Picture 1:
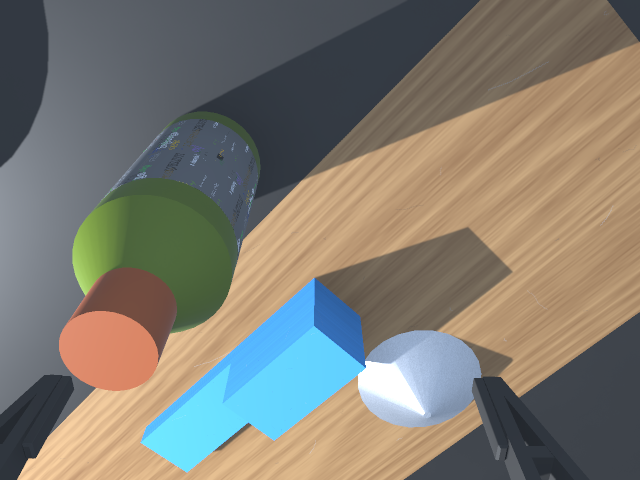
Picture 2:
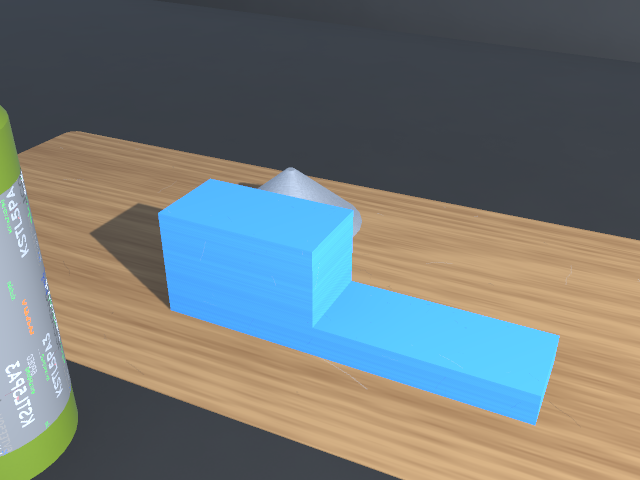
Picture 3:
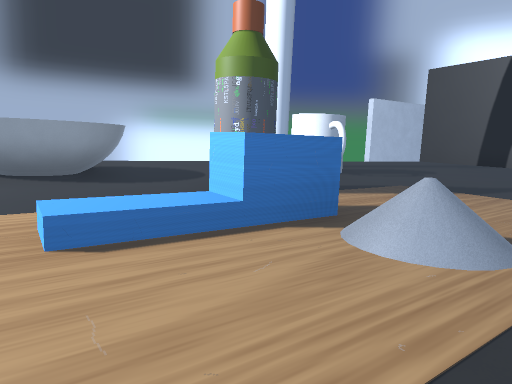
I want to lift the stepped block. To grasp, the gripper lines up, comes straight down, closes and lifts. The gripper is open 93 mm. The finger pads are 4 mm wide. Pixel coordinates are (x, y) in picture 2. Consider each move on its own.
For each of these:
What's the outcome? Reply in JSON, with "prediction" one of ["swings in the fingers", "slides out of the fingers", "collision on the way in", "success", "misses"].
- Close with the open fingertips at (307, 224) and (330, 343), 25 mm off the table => {"prediction": "slides out of the fingers"}
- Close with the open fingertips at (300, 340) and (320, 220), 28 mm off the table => {"prediction": "success"}
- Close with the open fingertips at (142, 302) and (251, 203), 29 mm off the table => {"prediction": "success"}
